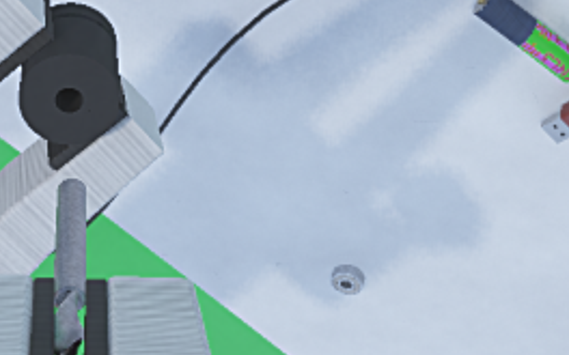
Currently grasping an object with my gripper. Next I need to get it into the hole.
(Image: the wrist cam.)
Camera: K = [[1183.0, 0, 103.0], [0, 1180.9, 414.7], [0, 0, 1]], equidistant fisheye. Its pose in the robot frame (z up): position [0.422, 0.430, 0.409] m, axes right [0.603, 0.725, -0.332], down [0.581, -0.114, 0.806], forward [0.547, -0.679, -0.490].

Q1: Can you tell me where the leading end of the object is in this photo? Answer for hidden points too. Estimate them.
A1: (71, 189)

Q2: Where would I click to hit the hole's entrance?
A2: (69, 100)

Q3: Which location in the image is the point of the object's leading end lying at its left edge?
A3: (60, 189)

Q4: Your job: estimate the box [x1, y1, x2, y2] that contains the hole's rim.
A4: [55, 87, 83, 112]

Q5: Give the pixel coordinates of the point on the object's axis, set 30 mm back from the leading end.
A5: (69, 319)

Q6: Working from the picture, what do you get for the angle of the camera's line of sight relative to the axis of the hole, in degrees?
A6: 26.0°

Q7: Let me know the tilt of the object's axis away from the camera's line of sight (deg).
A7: 30.3°

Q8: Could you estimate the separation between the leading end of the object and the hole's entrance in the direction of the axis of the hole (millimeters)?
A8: 28.1 mm

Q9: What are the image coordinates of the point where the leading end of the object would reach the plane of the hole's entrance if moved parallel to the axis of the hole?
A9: (73, 100)

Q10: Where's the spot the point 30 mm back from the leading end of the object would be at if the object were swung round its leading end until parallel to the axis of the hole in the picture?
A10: (69, 319)

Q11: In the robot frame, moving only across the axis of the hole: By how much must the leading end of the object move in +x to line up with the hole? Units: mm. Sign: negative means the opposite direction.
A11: -0.4

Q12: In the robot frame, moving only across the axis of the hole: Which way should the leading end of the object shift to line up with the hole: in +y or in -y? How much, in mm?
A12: -y, 0.6 mm

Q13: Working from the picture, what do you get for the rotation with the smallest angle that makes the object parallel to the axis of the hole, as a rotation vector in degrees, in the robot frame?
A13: [0, 0, 0]

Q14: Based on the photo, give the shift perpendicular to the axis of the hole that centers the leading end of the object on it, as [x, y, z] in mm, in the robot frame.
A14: [-0.4, -0.6, 0.3]
